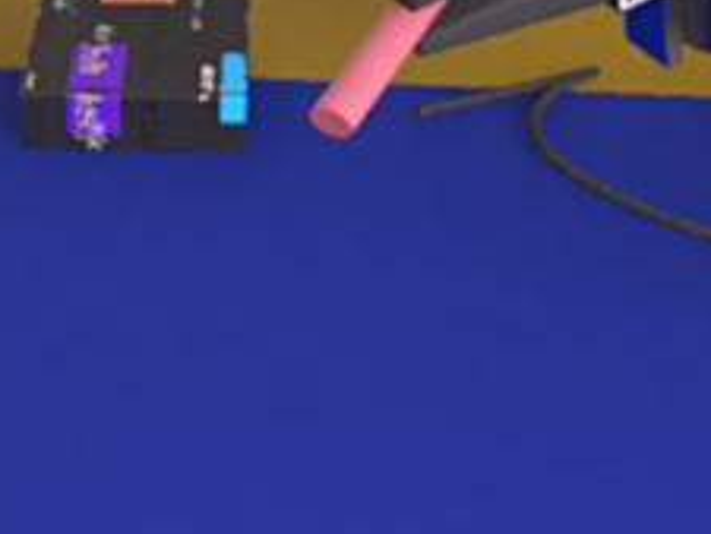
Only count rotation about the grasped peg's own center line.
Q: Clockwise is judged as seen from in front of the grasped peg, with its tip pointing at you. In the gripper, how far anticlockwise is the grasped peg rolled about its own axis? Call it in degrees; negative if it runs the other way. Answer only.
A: -10.5
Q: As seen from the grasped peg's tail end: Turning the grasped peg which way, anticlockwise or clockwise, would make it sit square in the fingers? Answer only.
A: Clockwise
